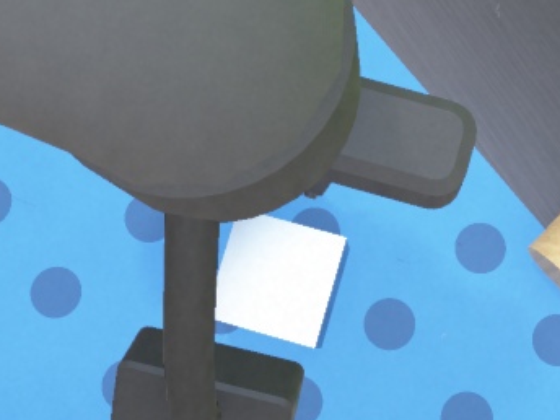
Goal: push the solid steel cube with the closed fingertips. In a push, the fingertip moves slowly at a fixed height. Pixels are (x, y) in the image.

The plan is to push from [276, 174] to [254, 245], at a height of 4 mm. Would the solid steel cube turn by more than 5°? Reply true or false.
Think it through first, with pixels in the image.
In the image, it goes mostly down.
The center of mass is at [281, 280]. Projected to the push's height, it's at [285, 283].
The push's line passes left of the center of mass.
Pushing down, left of the center of mass, turns it counterclockwise.
Answer: true
